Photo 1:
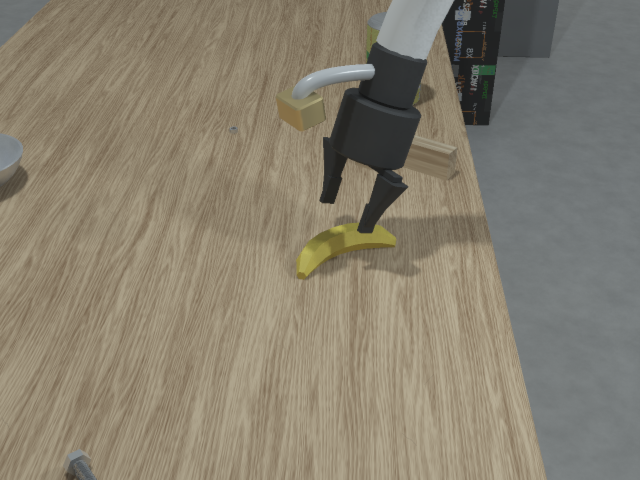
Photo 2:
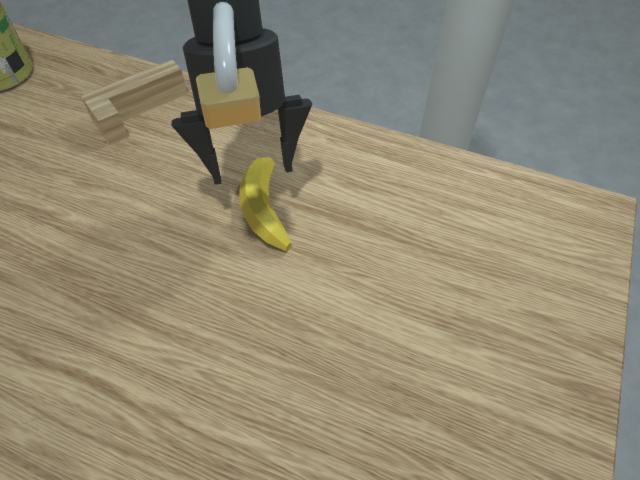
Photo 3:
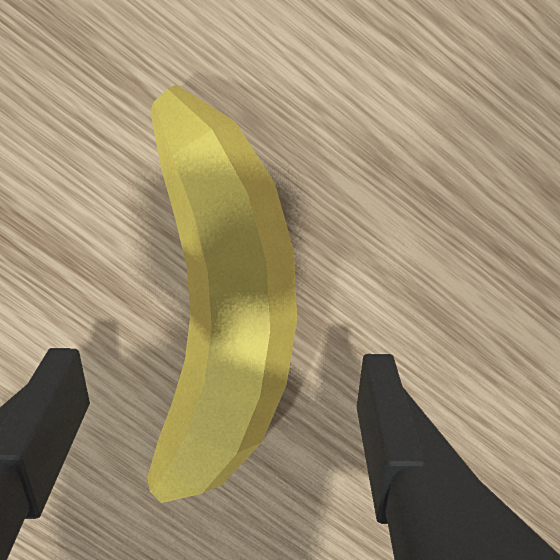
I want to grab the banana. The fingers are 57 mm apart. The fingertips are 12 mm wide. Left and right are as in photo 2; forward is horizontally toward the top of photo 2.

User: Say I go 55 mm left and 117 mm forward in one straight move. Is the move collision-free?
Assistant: Yes
